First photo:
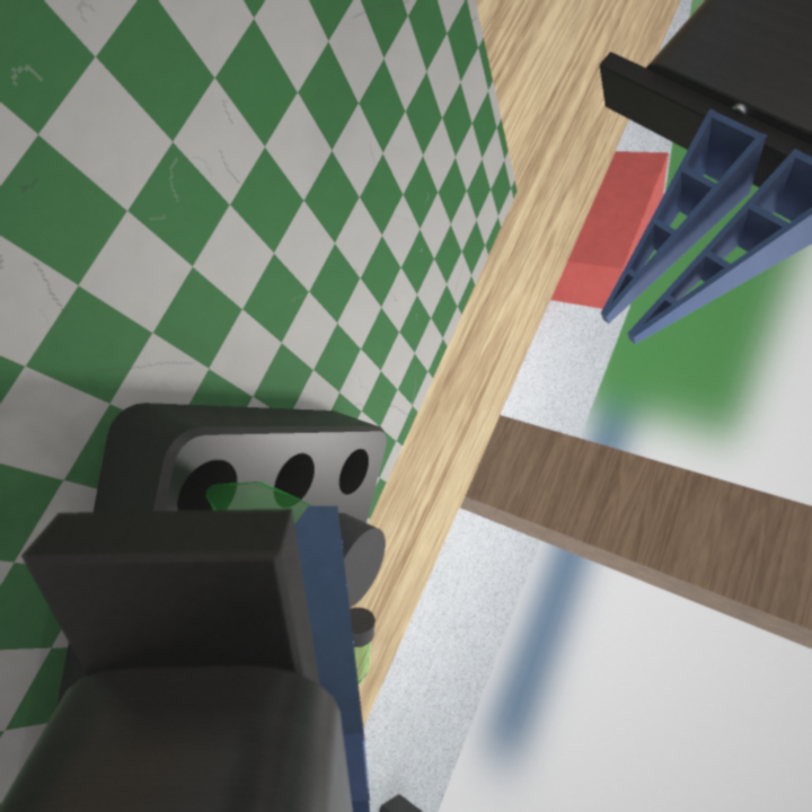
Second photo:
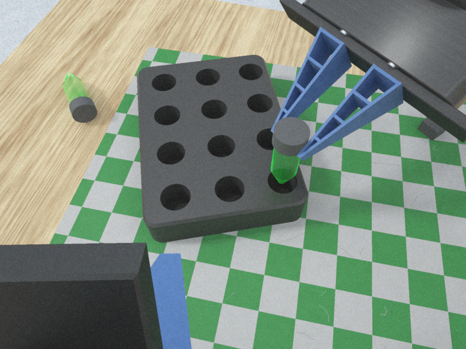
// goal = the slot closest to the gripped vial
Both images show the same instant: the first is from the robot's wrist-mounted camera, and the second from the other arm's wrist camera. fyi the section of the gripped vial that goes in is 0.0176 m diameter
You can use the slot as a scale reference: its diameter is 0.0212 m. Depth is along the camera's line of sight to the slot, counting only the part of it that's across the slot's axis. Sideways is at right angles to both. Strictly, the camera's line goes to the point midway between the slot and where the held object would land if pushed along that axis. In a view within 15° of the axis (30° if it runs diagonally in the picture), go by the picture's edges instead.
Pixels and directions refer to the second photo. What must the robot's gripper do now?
It's lined up and straight, so slide it straight in.
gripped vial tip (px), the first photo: [212, 491]
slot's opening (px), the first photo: [209, 492]
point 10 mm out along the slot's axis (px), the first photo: [231, 504]
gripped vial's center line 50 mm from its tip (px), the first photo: [342, 558]
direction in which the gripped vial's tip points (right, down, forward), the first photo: [-0.85, -0.27, 0.45]
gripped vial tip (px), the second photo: [281, 181]
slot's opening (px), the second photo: [282, 180]
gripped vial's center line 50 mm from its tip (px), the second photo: [290, 137]
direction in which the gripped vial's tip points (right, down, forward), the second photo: [0.01, 0.53, 0.85]
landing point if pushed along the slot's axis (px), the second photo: [281, 181]
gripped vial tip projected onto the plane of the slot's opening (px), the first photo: [211, 491]
